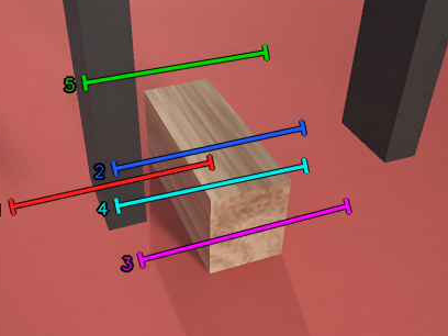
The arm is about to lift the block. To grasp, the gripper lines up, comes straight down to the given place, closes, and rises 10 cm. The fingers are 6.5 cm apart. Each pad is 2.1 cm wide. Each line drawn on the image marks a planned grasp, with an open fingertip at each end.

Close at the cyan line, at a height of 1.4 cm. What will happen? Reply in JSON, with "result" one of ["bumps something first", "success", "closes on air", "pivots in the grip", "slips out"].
{"result": "success"}
